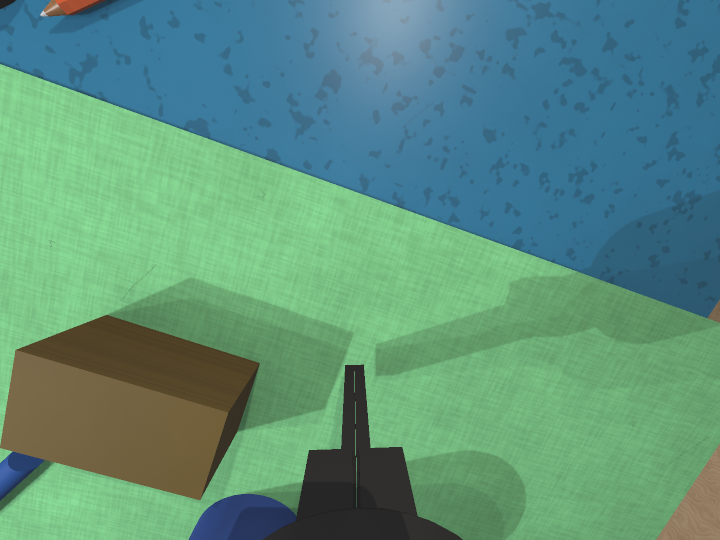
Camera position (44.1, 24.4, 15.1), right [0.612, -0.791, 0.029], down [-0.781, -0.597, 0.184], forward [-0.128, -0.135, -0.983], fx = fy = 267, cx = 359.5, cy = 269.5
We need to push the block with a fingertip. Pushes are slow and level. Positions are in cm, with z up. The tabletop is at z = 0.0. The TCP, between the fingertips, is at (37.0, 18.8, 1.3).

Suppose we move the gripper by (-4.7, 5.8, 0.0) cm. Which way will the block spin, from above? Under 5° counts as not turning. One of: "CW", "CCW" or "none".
none

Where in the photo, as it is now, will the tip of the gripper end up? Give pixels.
(222, 386)

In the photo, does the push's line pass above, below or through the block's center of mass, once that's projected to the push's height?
Through it

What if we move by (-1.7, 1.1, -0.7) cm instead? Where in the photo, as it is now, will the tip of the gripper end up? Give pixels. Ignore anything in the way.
(321, 384)

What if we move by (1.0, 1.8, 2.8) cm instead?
(336, 379)

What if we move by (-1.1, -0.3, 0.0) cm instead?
(346, 397)

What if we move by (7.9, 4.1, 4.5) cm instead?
(402, 228)
